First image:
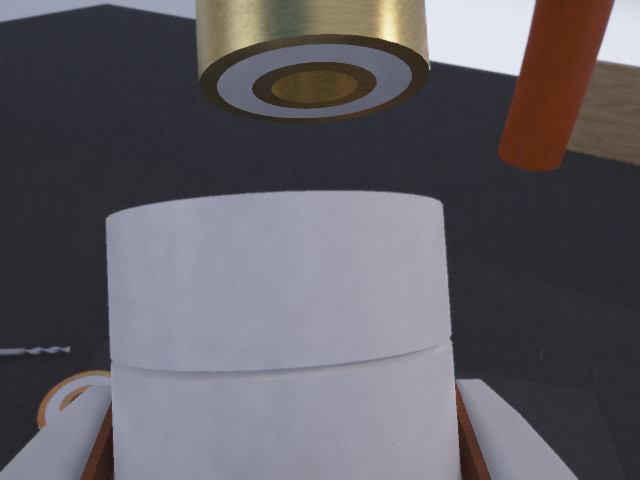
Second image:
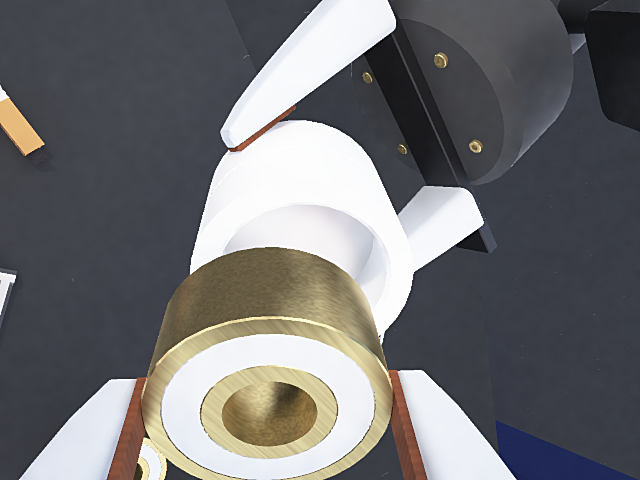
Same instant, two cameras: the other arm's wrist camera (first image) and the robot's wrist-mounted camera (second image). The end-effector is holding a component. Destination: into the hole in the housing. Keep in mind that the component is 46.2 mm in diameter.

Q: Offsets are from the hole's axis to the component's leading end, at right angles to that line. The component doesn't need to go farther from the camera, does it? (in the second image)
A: Yes, it does.
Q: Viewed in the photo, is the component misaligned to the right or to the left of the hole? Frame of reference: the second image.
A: Left
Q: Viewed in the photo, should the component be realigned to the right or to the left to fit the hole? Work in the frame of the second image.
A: Right
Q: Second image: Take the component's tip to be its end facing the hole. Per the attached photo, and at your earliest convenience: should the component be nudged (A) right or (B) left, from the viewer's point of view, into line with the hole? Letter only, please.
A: A
